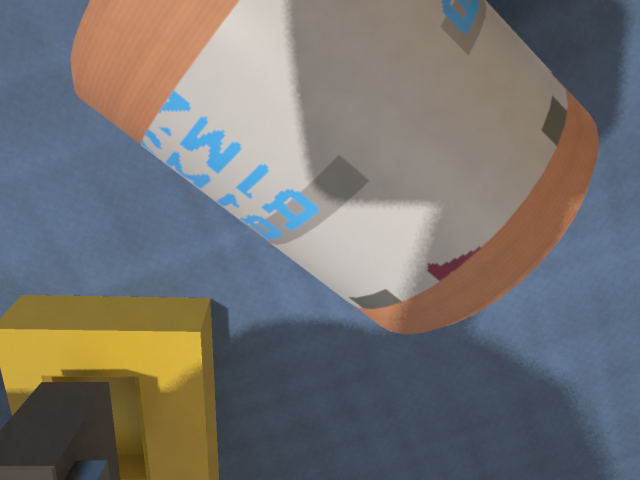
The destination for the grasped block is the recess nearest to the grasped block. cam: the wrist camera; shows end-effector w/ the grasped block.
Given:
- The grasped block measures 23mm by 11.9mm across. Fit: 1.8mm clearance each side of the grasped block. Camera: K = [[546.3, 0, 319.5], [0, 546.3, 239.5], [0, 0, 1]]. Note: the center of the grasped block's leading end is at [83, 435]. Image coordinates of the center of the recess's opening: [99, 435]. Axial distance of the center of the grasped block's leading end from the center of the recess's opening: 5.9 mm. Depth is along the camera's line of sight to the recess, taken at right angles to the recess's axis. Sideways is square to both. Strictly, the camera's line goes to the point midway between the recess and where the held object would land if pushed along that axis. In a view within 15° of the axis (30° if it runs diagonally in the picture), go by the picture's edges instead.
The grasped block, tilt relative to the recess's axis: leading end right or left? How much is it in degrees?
Right, 4°

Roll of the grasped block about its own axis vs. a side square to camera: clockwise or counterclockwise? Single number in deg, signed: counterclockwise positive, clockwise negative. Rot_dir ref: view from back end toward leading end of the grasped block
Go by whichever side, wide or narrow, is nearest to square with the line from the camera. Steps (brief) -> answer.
Across its leading end, its midline runs from [51, 435] to [116, 435]
Square to the camera, that would run from [53, 420] to [112, 449]
So it's rolled about 32° counterclockwise
Final answer: 32

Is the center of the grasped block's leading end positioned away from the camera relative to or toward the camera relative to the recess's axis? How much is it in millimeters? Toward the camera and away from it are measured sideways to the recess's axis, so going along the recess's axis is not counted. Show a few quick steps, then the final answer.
Leading end at [83, 435], recess at [99, 435]
Gap along the axis ≈ 5.9 mm
Pushed straight in, it lands at [94, 412]
Its miss has a component of 19.4 px toward the camera
Scale that way ≈ 3.89 px/mm
Offset = 19.4 / 3.89 = 5.0 mm
Final answer: Toward, 5.0 mm

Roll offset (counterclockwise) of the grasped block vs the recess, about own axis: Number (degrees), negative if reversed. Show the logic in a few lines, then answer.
Across its leading end, its midline runs from [51, 435] to [116, 435]
Matched to the recess, that would run from [51, 434] to [116, 435]
So it's rolled about 1° counterclockwise
Final answer: 1

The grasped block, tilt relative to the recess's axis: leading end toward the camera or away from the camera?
Away

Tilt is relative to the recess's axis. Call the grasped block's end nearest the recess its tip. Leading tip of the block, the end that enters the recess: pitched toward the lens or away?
Away

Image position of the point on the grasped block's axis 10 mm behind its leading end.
[60, 473]

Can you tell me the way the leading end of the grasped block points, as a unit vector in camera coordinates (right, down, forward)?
[-0.02, -0.30, 0.95]

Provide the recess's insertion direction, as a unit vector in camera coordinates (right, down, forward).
[-0.03, -0.41, 0.91]

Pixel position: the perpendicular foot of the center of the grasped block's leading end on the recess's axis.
[89, 458]
